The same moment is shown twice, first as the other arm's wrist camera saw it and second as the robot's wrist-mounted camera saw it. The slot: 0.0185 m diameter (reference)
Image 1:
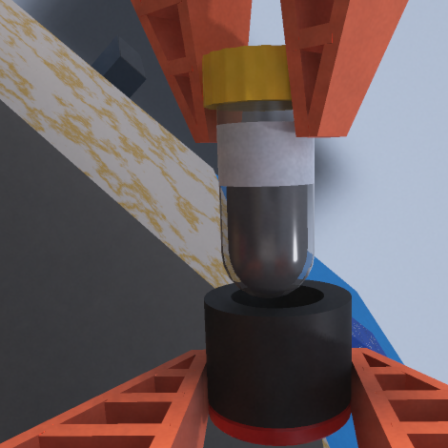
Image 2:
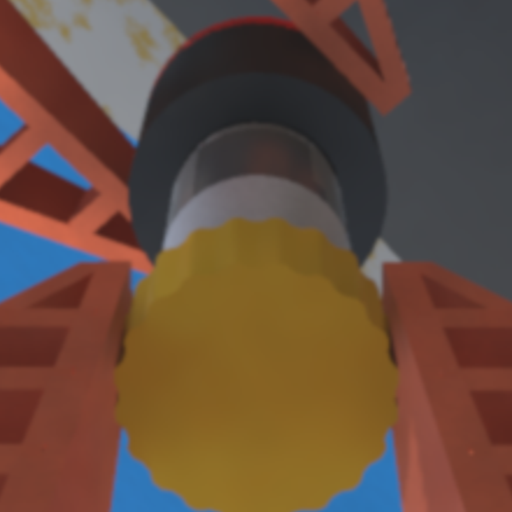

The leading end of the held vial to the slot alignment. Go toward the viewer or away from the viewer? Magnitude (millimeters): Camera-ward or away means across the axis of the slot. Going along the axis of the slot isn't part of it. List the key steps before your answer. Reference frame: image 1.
Image 1: leading end at (269, 295), slot at (277, 295)
Image 2: leading end at (256, 177), slot at (257, 197)
Let g be the gap along the axis, d the offset away from image 1's camera, and s the offset to the right in image 1
s ≈ -1.7 mm
In image 1 it looks -0.1 mm out along the axis: 0.97 g + 0.26 d = -0.1
In image 2 it looks -0.1 mm across the axis (right is positive): 0.68 d - 0.73 s = -0.1
Solving: g = 0.4 mm, d = -2.0 mm
So: Away, 2.0 mm
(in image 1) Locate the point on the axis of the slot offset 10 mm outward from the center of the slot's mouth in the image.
(276, 245)
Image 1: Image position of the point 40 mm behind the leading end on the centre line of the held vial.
(264, 82)
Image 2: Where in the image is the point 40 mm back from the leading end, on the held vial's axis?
(256, 366)
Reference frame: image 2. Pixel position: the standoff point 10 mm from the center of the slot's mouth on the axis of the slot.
(257, 235)
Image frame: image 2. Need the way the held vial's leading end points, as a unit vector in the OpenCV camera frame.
[0.01, -0.23, 0.97]
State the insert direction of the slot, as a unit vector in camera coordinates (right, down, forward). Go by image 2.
[0.01, -0.23, 0.97]
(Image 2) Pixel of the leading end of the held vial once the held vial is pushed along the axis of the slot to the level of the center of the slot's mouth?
(256, 176)
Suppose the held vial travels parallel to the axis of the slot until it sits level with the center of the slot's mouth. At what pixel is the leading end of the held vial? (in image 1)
(269, 297)
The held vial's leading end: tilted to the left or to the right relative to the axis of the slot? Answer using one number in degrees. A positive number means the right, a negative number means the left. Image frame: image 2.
0
